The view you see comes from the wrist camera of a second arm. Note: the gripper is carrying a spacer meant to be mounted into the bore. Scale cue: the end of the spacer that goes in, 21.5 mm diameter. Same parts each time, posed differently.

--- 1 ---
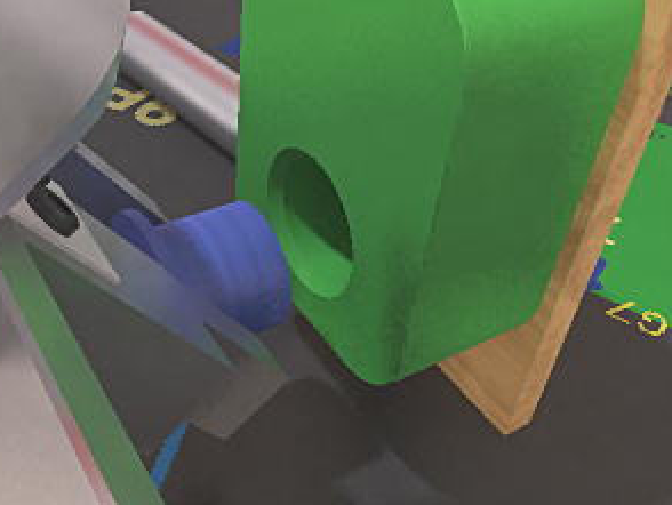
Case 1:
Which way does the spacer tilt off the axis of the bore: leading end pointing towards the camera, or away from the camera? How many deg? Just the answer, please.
0°
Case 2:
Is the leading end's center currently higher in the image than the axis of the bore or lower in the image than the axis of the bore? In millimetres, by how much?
lower, 4 mm
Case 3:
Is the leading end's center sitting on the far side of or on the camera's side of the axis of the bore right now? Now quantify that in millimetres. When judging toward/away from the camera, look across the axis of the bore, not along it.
far side, 3 mm
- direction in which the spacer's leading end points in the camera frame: [0.87, -0.29, 0.40]

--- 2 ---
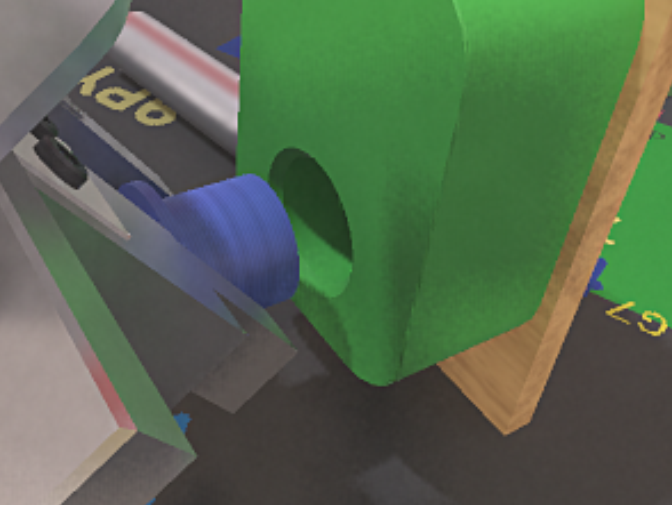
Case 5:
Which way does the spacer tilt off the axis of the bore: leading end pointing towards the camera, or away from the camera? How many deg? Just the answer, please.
0°
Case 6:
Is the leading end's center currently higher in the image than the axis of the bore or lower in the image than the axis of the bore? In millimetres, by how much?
0 mm
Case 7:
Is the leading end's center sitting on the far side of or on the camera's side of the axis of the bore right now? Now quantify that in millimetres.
0 mm
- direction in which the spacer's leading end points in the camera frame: [0.87, -0.29, 0.40]

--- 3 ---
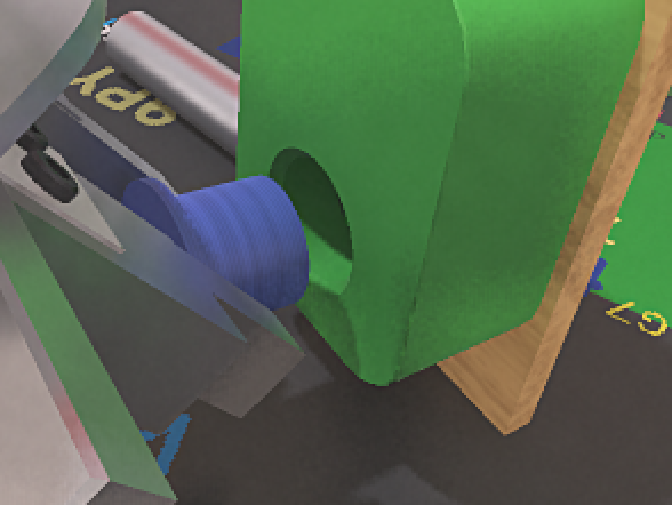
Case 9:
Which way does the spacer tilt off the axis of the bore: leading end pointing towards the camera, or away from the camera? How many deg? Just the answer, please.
away, 2°
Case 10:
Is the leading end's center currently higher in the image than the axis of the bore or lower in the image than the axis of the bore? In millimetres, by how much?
lower, 1 mm
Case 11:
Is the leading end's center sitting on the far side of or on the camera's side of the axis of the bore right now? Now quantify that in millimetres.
camera's side, 2 mm
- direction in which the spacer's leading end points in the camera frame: [0.86, -0.26, 0.43]

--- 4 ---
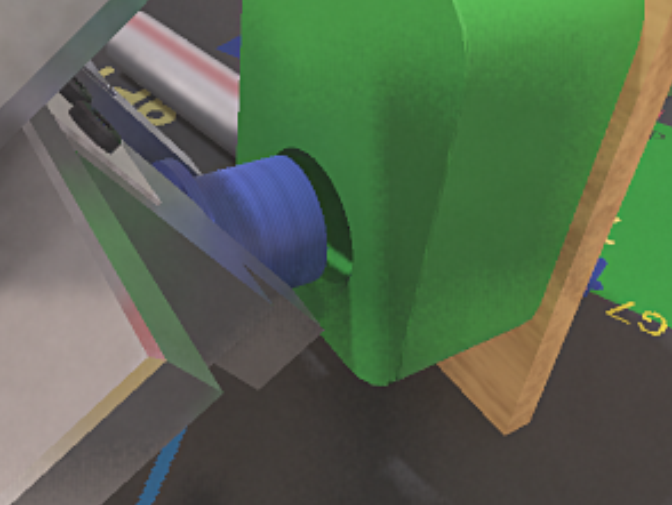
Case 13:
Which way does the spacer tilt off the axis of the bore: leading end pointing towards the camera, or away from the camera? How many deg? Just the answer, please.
towards, 2°
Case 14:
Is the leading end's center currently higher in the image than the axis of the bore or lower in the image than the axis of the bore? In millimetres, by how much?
higher, 1 mm
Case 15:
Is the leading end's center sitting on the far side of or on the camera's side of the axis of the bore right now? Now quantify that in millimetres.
camera's side, 1 mm
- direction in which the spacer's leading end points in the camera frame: [0.89, -0.28, 0.37]

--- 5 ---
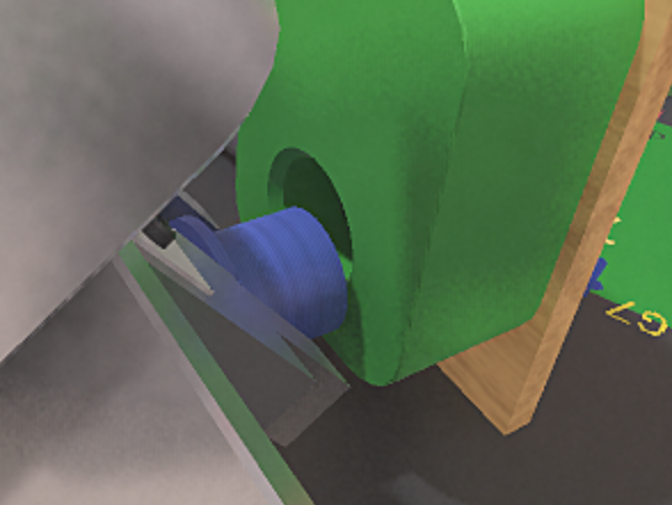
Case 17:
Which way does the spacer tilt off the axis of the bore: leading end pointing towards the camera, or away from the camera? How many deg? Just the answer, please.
0°
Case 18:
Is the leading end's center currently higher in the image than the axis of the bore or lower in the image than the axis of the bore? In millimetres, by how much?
lower, 7 mm
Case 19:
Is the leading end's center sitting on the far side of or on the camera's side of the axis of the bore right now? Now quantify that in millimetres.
0 mm
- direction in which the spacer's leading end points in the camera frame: [0.87, -0.29, 0.40]

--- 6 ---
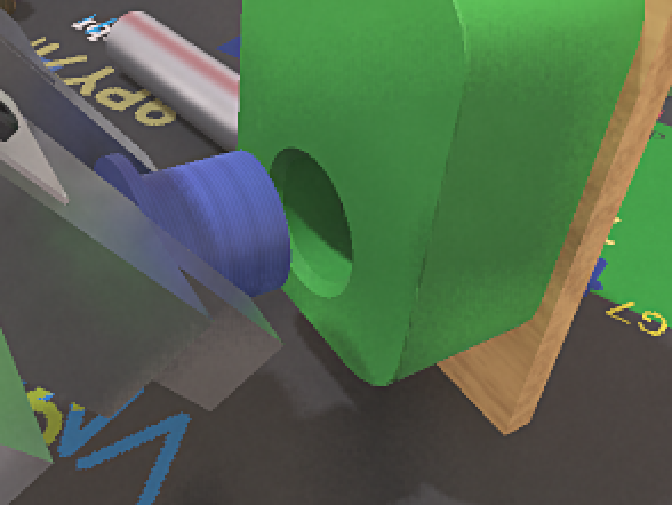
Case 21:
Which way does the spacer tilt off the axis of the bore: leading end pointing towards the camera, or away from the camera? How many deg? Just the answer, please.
towards, 2°
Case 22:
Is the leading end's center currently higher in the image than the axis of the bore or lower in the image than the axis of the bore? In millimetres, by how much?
higher, 3 mm
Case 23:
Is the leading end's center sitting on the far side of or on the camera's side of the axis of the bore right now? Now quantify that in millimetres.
camera's side, 10 mm
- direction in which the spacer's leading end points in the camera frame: [0.88, -0.27, 0.38]

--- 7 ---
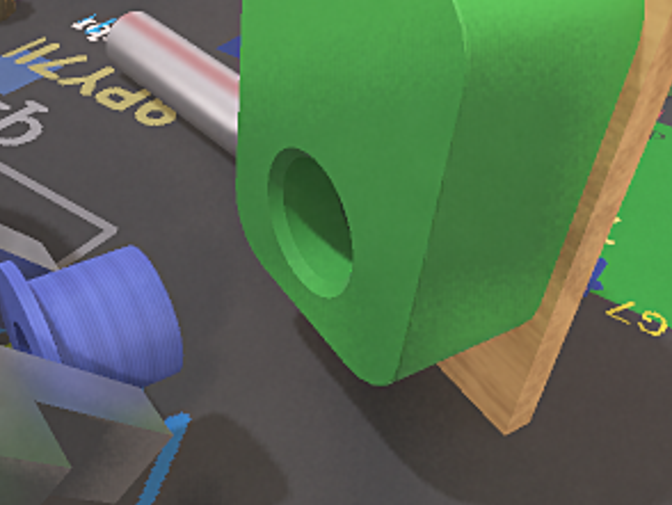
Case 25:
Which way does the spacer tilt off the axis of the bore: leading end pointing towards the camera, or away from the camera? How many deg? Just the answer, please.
away, 1°
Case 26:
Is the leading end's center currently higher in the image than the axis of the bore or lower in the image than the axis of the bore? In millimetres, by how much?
lower, 5 mm
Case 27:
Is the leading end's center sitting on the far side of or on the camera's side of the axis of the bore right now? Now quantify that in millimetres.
far side, 4 mm
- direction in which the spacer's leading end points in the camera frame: [0.85, -0.32, 0.41]

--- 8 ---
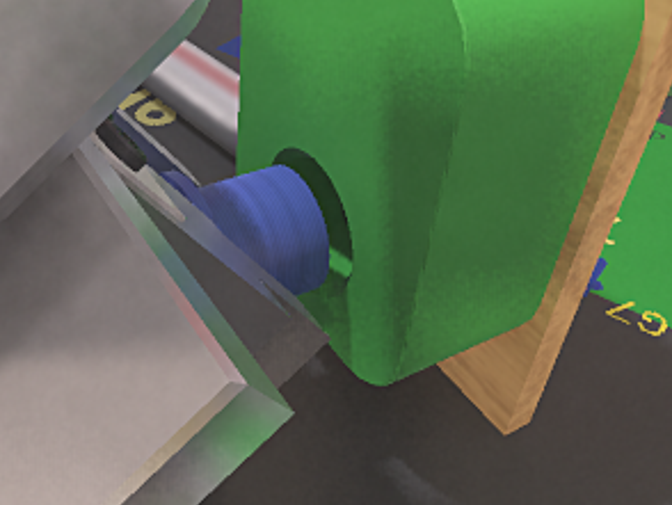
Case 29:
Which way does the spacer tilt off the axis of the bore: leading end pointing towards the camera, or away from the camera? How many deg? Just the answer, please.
0°
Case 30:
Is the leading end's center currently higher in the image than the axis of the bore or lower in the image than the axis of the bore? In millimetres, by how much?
0 mm
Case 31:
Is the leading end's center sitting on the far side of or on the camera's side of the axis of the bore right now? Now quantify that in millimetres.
0 mm
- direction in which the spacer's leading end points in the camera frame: [0.87, -0.29, 0.41]
